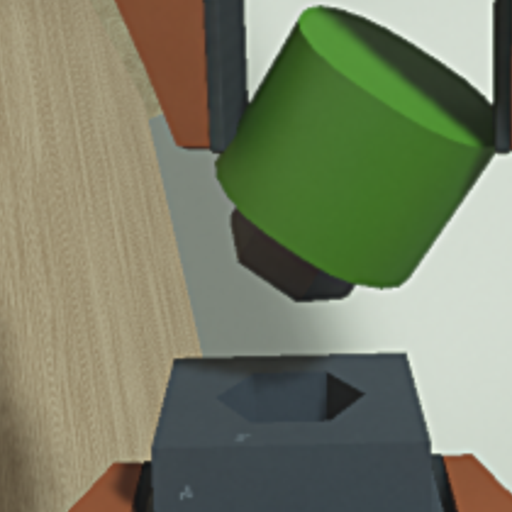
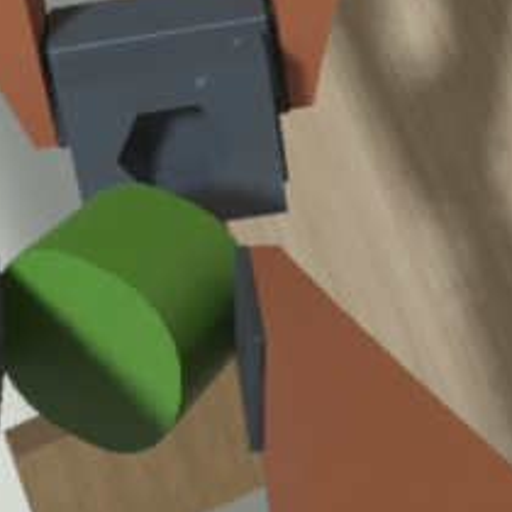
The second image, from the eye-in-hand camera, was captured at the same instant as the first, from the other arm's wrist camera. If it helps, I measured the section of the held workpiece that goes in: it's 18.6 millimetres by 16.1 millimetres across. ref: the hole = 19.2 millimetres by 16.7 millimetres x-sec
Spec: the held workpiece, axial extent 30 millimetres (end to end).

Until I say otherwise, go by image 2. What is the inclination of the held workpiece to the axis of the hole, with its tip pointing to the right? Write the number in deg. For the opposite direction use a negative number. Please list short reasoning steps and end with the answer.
Tip at (189, 249)
20 mm back along its center line: (121, 314)
If it were straight, that would be at (201, 348)
The difference has a component of 76.3 px to the left
At about 7.44 px/mm, that's 76.3 / 7.44 = 10.3 mm
Its back end leans asin(10.3 / 20) = 31° that way, so its tip points to the right
Answer: 31

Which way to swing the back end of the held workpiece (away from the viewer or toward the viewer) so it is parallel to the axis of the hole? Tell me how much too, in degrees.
14° away

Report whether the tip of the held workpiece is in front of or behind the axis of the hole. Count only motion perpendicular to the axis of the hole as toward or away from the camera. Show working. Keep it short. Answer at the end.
Image 2: tip at (189, 249), hole at (175, 152)
Image 1: tip at (285, 260), hole at (290, 395)
Let g be the gap along the axis, d the offset away from image 2's camera, and s the offset to the right in image 2
s ≈ 0.4 mm
In image 2 it looks 14.2 mm out along the axis: 0.59 g + 0.81 d = 14.2
In image 1 it looks 17.2 mm out along the axis: 0.93 g + 0.37 d + 0.02 s = 17.2
Solving: g = 16.2 mm, d = 5.7 mm
Answer: Behind

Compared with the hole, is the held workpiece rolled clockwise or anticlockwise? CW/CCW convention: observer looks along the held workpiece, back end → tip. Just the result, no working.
Clockwise

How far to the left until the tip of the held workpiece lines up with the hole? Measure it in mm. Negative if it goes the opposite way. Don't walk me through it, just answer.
0.4

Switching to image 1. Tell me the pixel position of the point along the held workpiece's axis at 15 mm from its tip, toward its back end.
(342, 170)

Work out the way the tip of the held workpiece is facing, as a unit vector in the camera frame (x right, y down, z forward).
[-0.47, 0.79, 0.40]

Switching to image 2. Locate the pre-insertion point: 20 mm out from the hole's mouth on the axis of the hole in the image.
(185, 235)

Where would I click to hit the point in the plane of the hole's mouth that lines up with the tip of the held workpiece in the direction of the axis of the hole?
(182, 182)

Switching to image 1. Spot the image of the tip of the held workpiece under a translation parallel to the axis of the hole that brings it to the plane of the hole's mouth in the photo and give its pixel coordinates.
(289, 378)

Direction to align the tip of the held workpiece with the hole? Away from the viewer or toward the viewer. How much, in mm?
5.9 mm toward
